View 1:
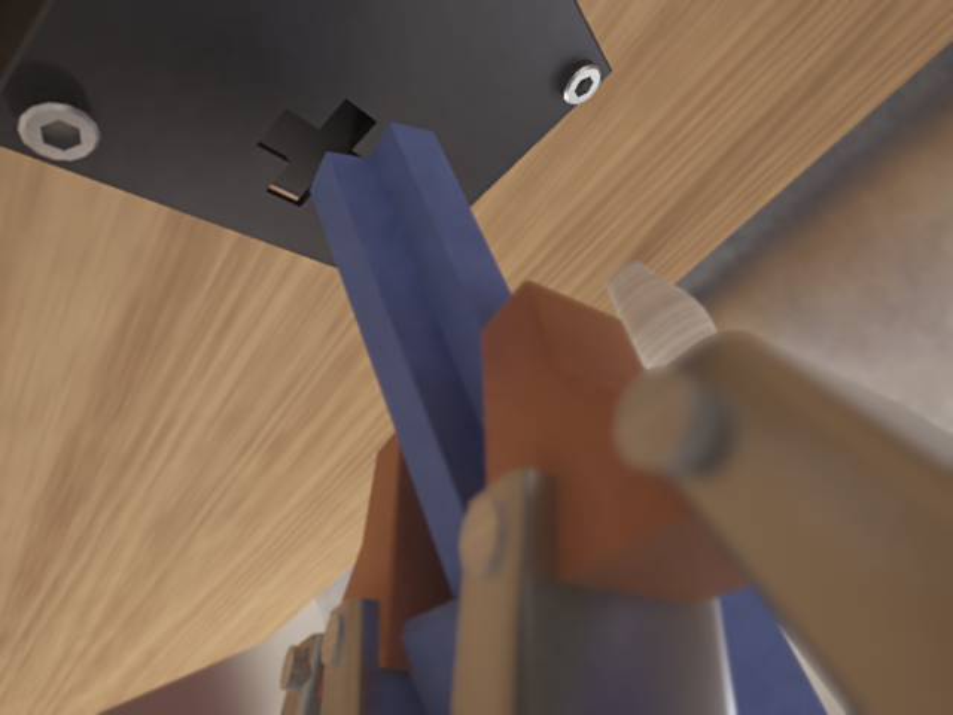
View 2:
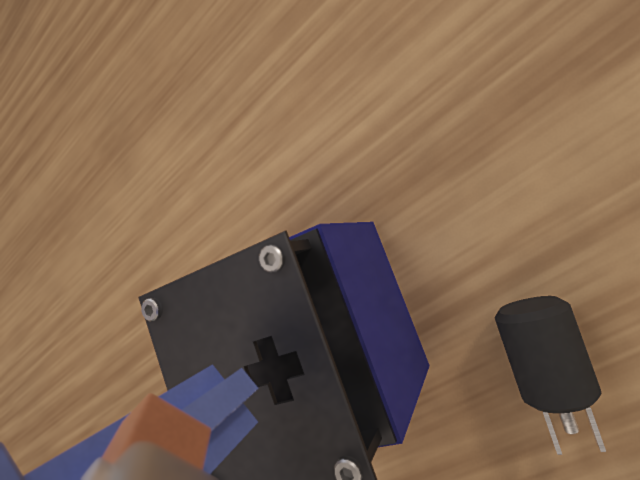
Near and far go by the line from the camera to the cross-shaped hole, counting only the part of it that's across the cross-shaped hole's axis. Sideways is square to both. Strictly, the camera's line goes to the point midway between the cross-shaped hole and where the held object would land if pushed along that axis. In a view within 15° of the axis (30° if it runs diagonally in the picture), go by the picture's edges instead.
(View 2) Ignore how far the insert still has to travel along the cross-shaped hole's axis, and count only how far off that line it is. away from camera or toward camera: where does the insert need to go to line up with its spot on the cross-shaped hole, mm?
toward camera, 6.4 mm
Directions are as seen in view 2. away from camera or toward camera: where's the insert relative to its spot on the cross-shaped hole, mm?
away from camera, 6.4 mm
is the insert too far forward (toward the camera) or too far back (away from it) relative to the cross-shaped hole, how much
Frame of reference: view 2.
too far back, 6.4 mm
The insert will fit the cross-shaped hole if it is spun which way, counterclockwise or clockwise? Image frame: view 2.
clockwise
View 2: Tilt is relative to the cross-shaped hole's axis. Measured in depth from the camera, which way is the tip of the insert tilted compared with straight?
Away from the camera
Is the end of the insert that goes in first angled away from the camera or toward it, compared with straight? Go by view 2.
away
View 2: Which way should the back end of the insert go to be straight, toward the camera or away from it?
Away from the camera, by 7.3°.
